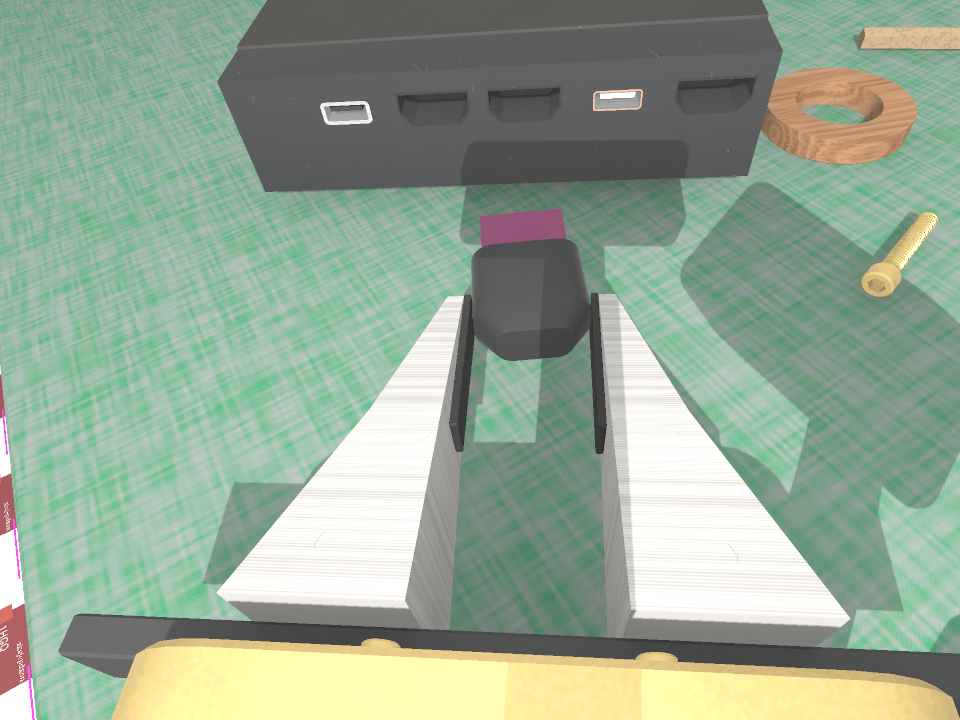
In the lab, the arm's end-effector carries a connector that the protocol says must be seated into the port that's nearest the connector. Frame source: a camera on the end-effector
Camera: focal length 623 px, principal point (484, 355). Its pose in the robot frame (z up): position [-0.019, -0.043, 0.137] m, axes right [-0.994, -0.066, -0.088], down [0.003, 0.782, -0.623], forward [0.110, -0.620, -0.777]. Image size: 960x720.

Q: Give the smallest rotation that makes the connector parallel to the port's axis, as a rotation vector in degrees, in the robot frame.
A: [0, 0, -6]
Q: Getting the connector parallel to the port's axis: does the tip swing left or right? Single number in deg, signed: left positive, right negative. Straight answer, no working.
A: -6
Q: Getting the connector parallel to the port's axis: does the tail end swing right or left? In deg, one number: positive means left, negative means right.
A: +6
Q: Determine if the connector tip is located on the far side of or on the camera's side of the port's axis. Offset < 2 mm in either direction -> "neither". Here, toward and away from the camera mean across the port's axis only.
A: Far side
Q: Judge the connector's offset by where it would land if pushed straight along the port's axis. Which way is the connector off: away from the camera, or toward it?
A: away
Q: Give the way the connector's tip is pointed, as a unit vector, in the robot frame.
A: [0.10, -0.99, -0.01]
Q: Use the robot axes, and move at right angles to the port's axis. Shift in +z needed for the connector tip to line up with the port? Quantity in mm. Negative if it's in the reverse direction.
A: +6.2
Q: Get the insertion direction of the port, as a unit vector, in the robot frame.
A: [0.00, -1.00, 0.00]
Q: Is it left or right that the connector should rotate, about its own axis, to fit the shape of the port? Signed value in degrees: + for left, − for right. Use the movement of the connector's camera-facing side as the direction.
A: 0
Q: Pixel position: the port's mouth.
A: (524, 104)
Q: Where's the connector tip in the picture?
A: (521, 226)
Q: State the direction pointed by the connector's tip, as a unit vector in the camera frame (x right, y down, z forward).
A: [-0.04, -0.77, 0.63]
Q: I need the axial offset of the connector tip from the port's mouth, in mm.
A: 45.0
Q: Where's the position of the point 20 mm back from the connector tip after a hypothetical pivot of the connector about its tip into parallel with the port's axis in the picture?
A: (518, 284)
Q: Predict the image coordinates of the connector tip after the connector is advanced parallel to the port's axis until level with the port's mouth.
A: (525, 124)
